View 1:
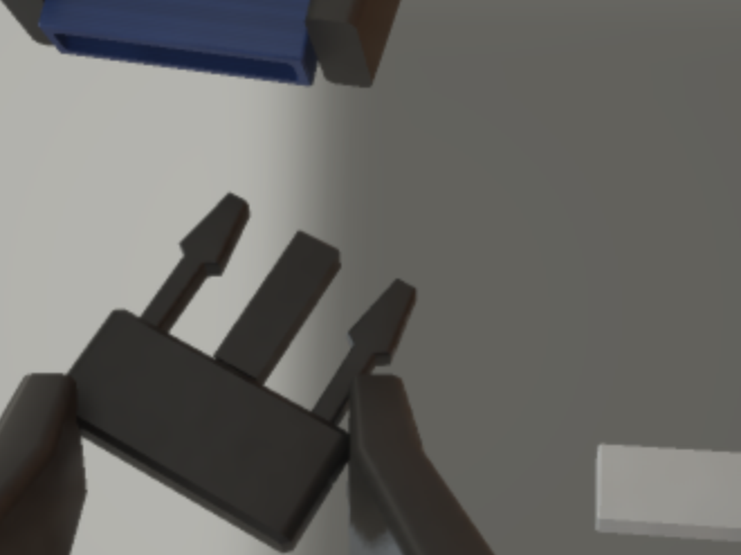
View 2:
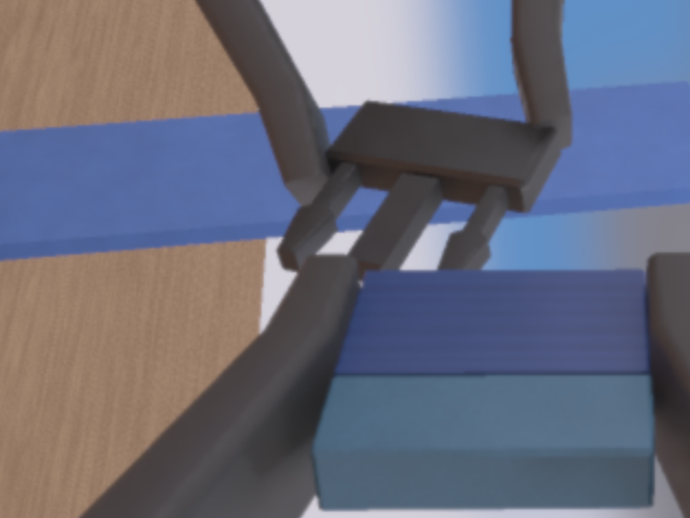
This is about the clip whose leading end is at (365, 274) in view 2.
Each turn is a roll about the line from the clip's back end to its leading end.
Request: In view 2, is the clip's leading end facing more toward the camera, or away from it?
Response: Toward

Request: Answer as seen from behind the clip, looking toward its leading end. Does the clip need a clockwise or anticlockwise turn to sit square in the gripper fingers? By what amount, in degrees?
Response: 4° clockwise

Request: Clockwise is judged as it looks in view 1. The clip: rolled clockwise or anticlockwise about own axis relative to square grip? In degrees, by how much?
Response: 4° anticlockwise

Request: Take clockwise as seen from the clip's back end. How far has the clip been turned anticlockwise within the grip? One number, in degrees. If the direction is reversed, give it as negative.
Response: 4

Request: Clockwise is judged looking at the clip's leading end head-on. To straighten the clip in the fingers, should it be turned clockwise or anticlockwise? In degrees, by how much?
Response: 4° anticlockwise
